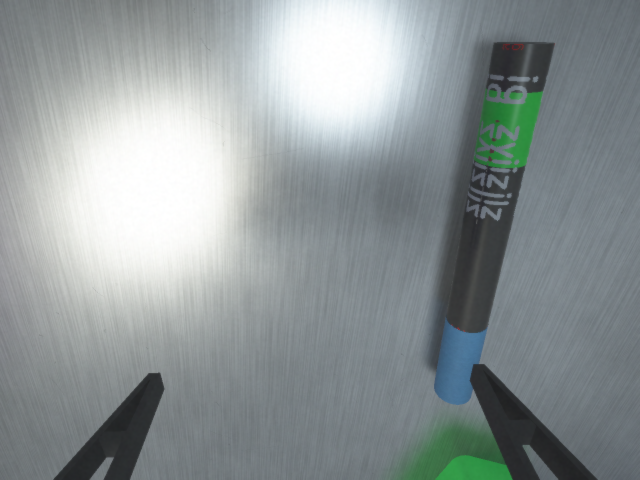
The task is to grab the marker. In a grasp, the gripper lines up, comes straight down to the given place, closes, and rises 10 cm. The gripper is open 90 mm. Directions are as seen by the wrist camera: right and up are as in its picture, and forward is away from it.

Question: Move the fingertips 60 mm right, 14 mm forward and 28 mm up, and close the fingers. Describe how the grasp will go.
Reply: The fingers miss it, and close on air.

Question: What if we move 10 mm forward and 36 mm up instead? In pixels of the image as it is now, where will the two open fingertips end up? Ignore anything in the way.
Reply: (175, 256) and (459, 249)

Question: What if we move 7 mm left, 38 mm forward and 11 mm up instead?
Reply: (181, 317) and (415, 311)
